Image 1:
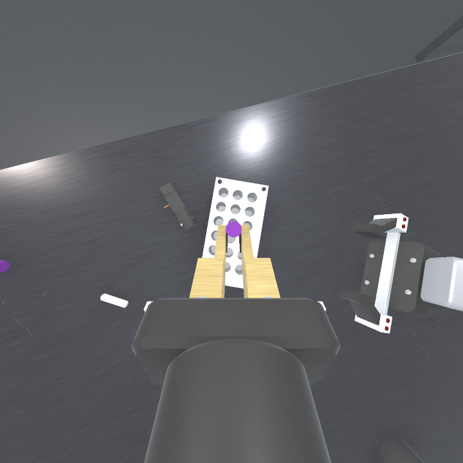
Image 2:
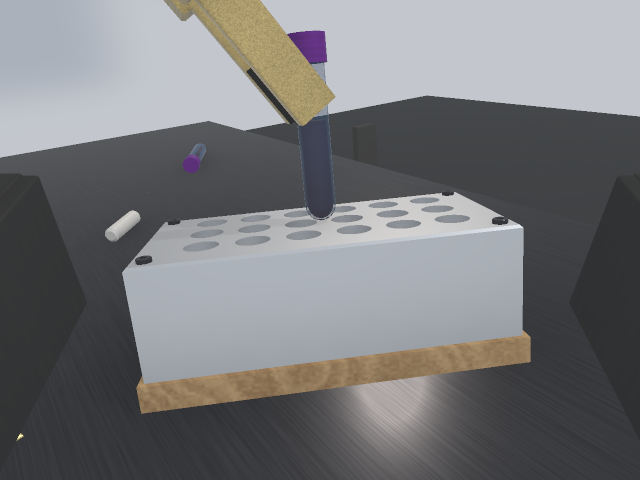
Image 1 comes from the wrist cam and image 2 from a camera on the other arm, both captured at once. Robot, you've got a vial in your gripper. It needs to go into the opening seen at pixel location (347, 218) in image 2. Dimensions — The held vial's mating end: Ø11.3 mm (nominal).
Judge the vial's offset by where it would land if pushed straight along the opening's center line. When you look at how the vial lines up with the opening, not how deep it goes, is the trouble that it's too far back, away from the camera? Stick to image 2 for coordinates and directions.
No
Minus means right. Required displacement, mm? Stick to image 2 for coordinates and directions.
-9 mm
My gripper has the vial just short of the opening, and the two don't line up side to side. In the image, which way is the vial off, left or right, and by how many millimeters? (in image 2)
Left, 9 mm
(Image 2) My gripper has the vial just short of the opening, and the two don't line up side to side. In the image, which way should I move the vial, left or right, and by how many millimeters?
Right, 9 mm
